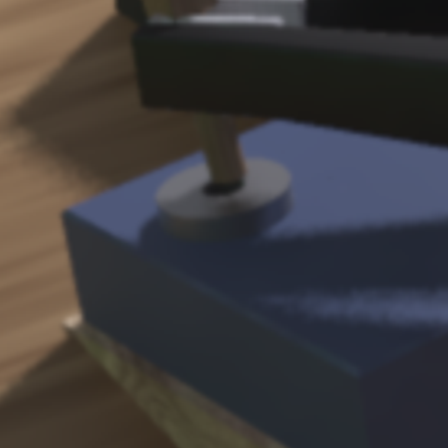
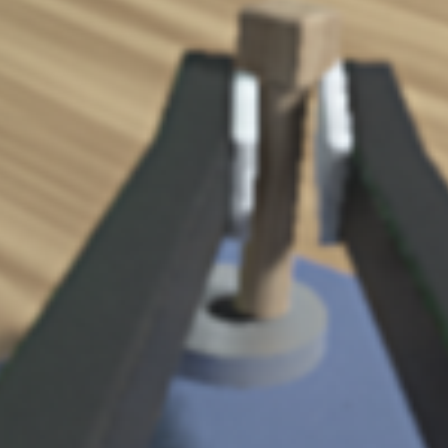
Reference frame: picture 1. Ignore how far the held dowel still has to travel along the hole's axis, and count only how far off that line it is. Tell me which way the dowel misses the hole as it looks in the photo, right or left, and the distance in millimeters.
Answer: Right, 1.3 millimeters
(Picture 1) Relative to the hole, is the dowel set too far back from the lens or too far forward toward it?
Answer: Too far back from the lens, 2.7 mm.
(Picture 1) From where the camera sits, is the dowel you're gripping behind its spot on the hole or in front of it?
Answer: Behind
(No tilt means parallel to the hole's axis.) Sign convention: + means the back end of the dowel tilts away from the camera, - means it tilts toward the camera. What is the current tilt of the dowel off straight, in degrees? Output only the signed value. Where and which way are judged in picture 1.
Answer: +4
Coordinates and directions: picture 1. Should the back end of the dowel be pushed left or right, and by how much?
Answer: Right, 5°
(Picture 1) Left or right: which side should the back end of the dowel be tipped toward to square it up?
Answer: Right
